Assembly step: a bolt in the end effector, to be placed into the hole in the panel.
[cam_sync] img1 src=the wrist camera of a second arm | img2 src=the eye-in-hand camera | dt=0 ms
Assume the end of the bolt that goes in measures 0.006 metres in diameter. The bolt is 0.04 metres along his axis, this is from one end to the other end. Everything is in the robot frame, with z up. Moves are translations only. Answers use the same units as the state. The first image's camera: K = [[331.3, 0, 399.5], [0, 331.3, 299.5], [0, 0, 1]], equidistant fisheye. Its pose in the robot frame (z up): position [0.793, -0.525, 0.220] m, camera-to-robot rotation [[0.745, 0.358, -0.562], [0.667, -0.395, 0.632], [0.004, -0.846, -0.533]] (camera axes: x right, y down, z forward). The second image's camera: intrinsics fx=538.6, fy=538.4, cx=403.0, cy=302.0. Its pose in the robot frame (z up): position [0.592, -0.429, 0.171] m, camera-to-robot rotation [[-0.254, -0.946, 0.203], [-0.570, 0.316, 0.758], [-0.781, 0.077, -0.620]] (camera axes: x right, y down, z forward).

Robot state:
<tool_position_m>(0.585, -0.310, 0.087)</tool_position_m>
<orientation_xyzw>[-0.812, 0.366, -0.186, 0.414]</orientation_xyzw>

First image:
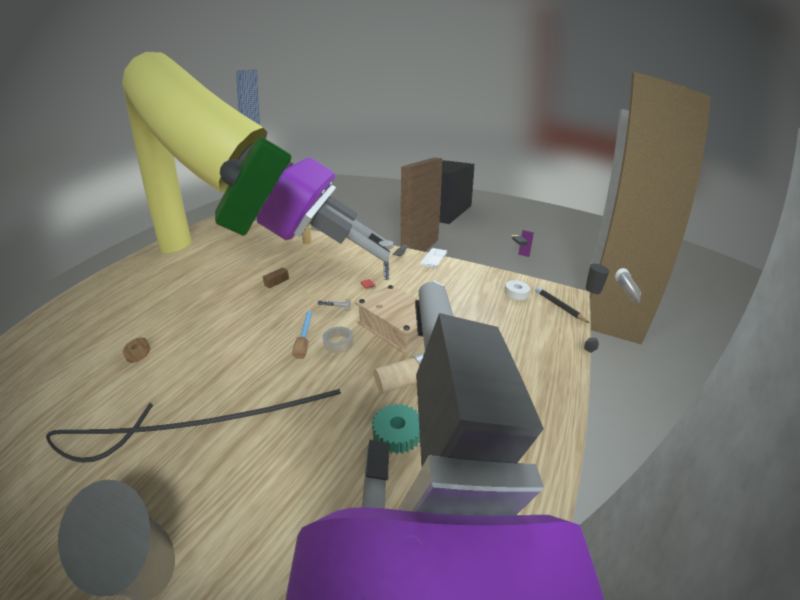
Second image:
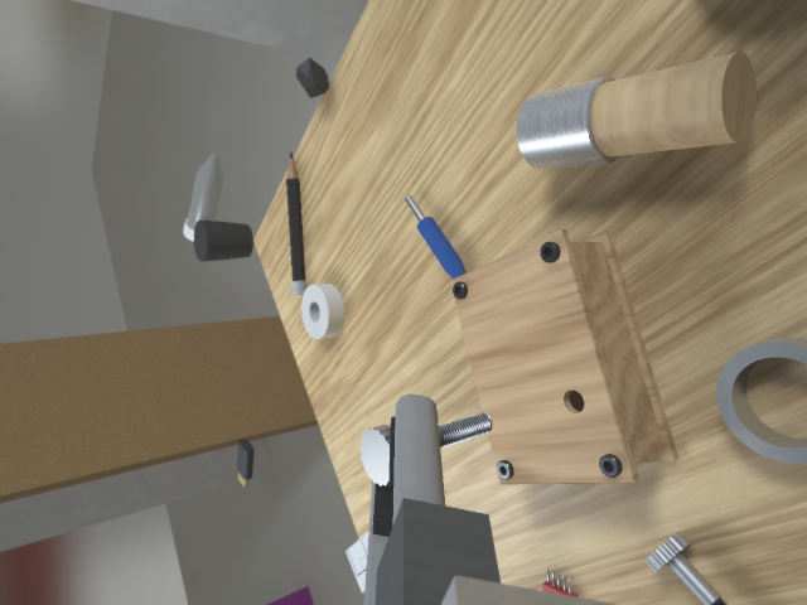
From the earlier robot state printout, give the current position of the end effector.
(0.585, -0.310, 0.087)

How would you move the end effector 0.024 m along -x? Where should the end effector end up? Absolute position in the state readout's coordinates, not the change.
(0.561, -0.310, 0.087)
